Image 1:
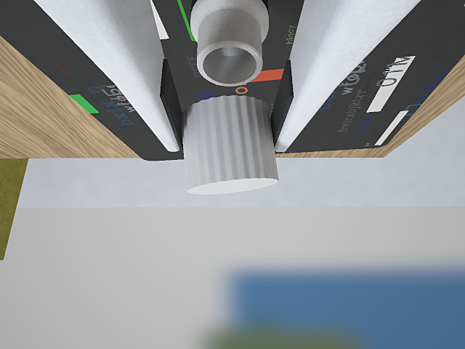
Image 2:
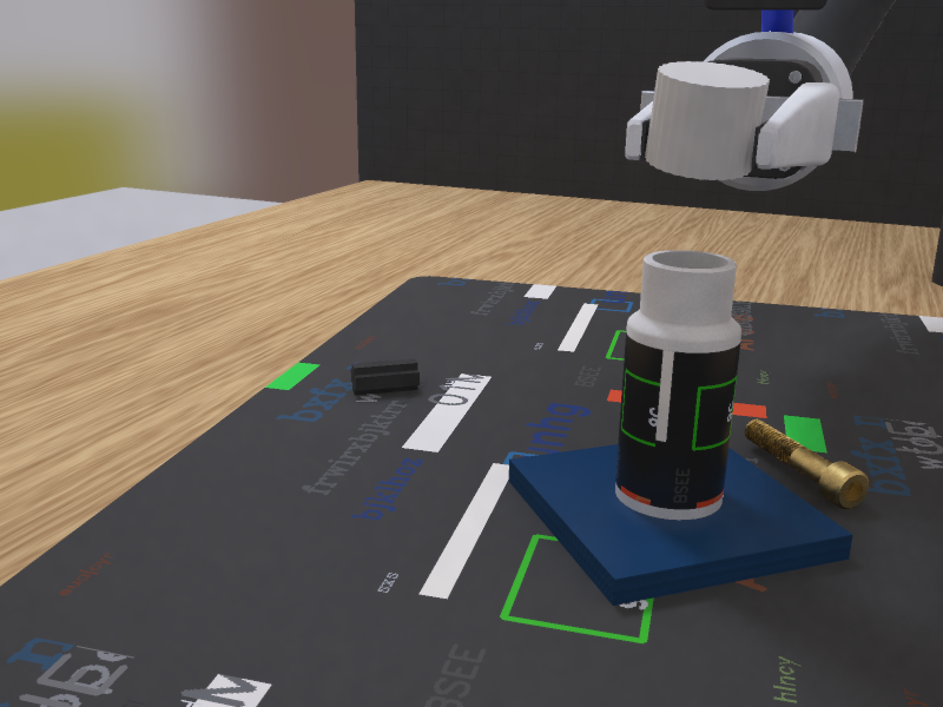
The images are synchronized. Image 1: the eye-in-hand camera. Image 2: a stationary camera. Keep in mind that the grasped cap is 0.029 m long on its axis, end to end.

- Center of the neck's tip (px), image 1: (229, 66)
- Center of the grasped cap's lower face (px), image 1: (224, 115)
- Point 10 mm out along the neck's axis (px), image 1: (229, 85)
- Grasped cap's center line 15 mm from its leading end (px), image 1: (229, 152)
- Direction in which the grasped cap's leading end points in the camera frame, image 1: [-0.11, -0.98, 0.18]
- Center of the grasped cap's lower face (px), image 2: (697, 162)
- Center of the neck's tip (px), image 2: (689, 259)
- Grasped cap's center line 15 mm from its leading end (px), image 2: (705, 117)
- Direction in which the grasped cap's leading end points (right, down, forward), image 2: [-0.05, 0.87, 0.49]
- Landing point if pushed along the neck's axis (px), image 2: (689, 253)
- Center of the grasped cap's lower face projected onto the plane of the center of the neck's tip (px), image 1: (225, 53)

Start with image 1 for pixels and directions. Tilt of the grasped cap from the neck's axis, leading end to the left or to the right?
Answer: Left

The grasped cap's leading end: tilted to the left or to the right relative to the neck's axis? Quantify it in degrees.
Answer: 6 degrees left

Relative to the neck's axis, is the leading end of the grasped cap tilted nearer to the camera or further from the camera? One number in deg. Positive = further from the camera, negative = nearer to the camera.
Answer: -9

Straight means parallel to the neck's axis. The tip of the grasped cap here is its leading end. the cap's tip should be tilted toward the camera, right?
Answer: no

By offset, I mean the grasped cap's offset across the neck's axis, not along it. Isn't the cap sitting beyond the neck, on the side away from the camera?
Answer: No

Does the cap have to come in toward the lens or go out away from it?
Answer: out

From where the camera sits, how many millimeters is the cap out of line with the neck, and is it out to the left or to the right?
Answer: 2.1 mm, to the left

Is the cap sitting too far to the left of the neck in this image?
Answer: Yes

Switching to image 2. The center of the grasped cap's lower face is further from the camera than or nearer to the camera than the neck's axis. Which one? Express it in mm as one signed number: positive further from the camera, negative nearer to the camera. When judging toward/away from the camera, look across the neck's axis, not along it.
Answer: 9.0

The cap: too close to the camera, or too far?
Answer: Too far
